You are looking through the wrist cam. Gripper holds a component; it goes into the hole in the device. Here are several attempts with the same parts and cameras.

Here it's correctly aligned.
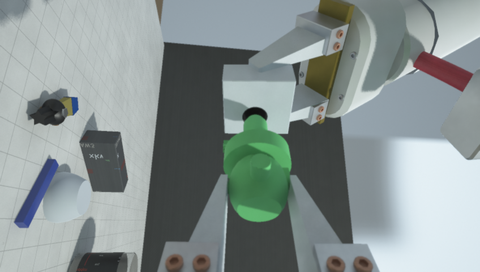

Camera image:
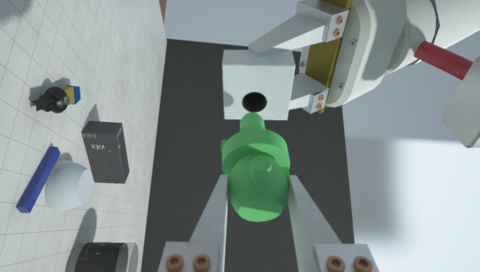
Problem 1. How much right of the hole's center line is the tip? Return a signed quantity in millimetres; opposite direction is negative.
-2.0
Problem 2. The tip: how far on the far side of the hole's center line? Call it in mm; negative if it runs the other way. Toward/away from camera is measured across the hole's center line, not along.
3.9
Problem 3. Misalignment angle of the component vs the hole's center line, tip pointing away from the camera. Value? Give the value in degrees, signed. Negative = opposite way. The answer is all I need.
-3
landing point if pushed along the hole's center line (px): [251, 107]
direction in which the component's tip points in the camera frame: [-0.03, -0.71, 0.71]
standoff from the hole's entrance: 11.5 mm
